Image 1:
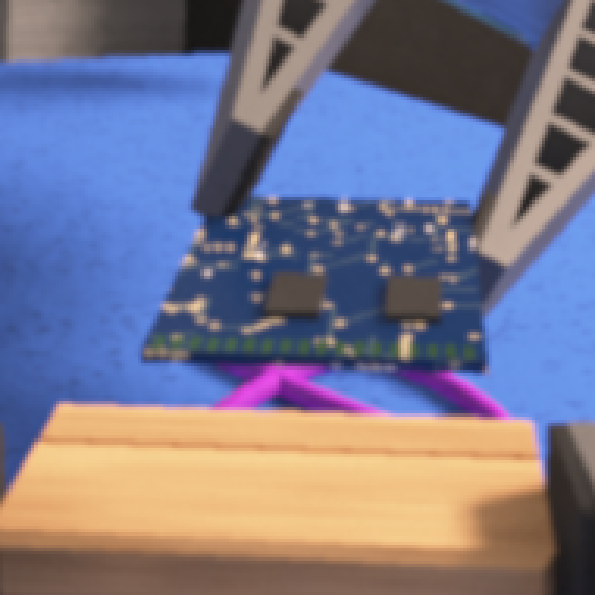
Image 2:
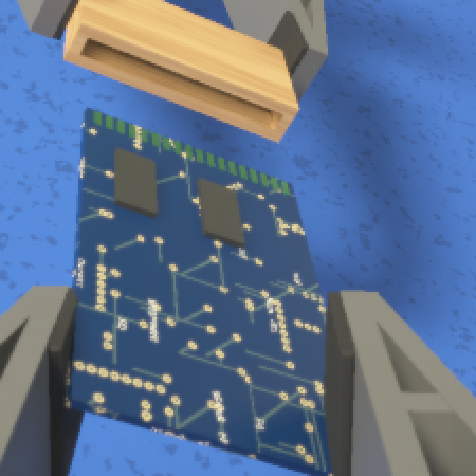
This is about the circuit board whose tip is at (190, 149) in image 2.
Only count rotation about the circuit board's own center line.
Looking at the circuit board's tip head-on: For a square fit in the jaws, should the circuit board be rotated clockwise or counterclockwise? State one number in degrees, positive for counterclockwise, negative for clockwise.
-27
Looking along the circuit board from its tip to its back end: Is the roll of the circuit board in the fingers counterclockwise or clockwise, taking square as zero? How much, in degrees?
Counterclockwise, 27 degrees
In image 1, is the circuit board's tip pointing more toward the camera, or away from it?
Toward
